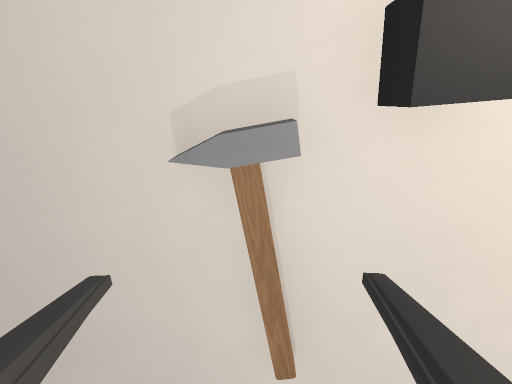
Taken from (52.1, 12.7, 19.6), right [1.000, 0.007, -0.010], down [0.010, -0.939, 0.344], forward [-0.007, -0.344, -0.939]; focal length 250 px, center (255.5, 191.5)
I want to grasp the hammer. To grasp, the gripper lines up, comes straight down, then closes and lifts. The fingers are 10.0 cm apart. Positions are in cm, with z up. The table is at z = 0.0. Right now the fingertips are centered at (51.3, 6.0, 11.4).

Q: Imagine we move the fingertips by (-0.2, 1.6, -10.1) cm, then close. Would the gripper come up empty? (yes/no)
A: no

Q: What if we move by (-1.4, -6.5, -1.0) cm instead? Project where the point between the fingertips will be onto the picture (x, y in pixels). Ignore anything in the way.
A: (214, 365)

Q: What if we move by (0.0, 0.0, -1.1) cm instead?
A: (238, 261)
